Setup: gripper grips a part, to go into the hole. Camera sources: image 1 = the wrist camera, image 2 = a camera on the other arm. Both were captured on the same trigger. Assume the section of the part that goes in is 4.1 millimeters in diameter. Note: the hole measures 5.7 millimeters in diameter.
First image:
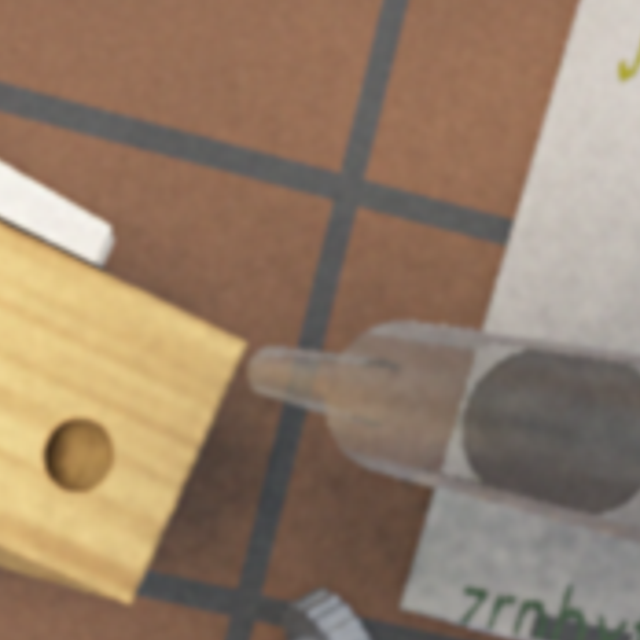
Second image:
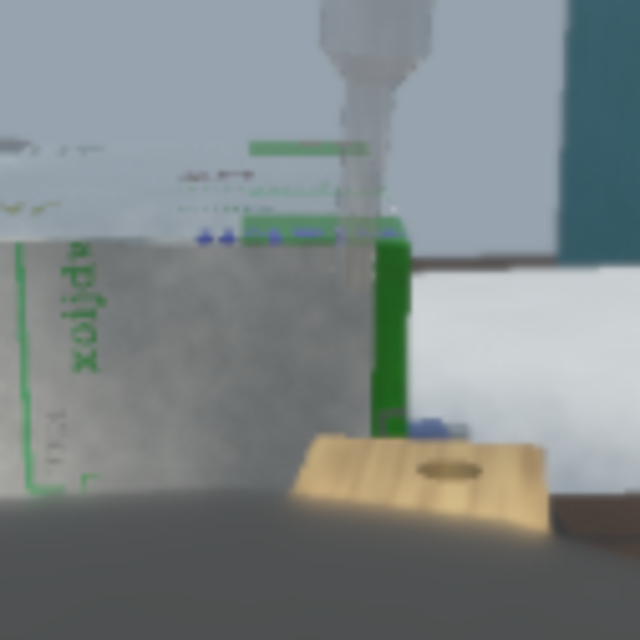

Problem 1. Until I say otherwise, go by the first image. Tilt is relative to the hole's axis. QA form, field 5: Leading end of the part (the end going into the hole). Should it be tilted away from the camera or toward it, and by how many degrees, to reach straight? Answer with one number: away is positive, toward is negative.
-5°

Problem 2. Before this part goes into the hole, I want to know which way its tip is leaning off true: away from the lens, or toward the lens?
Away from the lens

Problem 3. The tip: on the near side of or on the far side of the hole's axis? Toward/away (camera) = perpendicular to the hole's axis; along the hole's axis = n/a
far side

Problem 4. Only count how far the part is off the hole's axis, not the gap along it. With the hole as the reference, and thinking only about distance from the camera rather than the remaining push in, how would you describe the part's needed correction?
Closer to the camera

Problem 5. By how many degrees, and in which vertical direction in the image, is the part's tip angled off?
3° up

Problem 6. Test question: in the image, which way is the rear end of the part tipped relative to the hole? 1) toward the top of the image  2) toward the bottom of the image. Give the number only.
2

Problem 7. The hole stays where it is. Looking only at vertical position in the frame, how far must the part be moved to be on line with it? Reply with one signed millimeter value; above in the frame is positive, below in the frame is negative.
-7.2 mm

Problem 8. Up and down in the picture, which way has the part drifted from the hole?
Up

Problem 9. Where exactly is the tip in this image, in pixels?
(271, 371)

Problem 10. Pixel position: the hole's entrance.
(78, 455)

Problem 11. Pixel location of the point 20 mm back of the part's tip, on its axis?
(394, 396)

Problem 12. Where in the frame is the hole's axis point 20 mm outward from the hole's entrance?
(195, 472)

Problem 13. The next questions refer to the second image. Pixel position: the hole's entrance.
(449, 470)

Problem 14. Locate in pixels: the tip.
(352, 284)

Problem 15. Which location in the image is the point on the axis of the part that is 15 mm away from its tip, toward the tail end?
(367, 113)

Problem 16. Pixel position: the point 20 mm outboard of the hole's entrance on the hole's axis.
(455, 242)

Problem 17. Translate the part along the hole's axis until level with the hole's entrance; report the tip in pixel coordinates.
(350, 451)

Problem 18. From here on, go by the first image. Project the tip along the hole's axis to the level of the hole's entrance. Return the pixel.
(176, 366)
